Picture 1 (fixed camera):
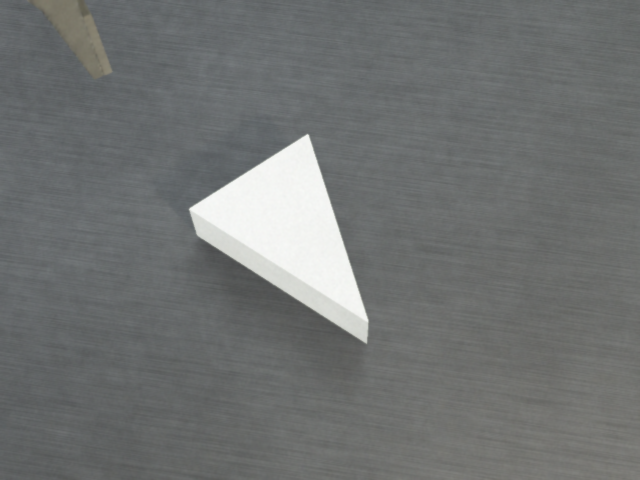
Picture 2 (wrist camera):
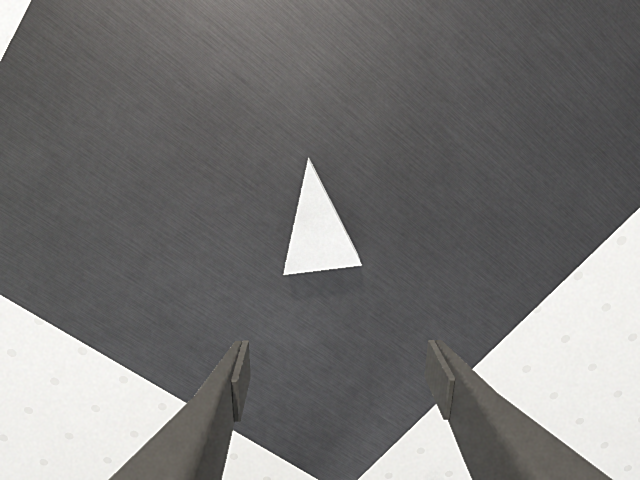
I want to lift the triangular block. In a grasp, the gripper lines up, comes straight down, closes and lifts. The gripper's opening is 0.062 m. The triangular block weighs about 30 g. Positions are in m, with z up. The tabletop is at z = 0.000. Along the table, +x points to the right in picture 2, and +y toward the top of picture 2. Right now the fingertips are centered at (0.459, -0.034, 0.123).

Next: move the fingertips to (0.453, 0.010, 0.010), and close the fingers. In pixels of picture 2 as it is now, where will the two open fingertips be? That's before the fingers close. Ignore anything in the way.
(263, 181) and (367, 181)

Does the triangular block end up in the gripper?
Yes.
